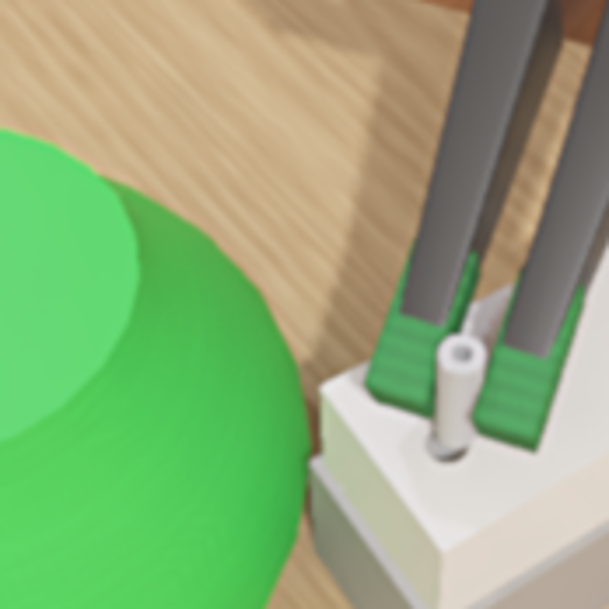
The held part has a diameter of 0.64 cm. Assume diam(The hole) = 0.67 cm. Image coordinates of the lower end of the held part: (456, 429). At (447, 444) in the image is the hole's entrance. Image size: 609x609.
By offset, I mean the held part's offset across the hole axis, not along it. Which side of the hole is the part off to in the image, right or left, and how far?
Right, 1.2 mm
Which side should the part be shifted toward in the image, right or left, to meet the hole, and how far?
Left, 1.2 mm
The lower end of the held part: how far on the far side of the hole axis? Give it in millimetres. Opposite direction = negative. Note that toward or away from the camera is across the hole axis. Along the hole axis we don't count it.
0.4
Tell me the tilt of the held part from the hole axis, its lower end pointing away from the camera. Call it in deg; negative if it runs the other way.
-1
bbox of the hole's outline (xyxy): [424, 424, 470, 464]
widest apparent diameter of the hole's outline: 45 px
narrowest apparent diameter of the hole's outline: 39 px
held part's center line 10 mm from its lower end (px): (459, 390)
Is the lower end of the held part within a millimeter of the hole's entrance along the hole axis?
no
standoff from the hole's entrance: 3.7 mm
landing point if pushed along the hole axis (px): (455, 442)
